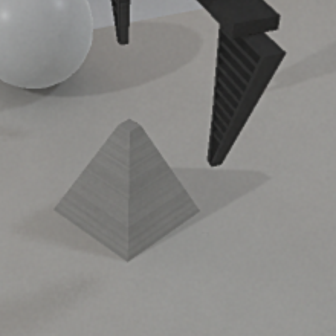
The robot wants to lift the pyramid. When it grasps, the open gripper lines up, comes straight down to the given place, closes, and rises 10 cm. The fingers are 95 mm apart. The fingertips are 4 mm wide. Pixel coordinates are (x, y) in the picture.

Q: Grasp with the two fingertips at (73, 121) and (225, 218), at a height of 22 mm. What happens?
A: It's held firmly, and lifts cleanly.
